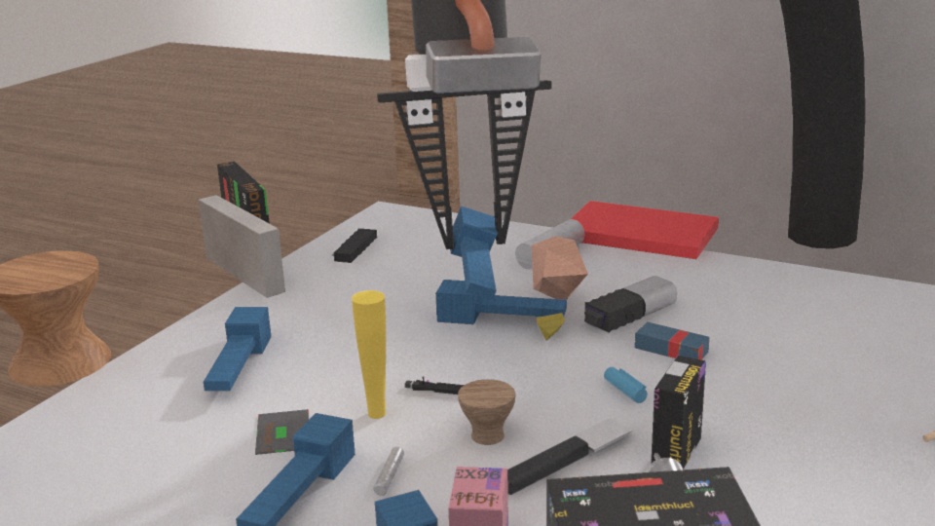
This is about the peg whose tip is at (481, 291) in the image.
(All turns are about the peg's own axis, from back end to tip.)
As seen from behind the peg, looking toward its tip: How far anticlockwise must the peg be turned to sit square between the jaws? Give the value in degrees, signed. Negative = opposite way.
-22
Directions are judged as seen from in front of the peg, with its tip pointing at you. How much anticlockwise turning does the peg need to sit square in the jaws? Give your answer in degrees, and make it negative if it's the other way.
22
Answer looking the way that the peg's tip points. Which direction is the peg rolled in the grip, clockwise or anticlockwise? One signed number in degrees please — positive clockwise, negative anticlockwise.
-22
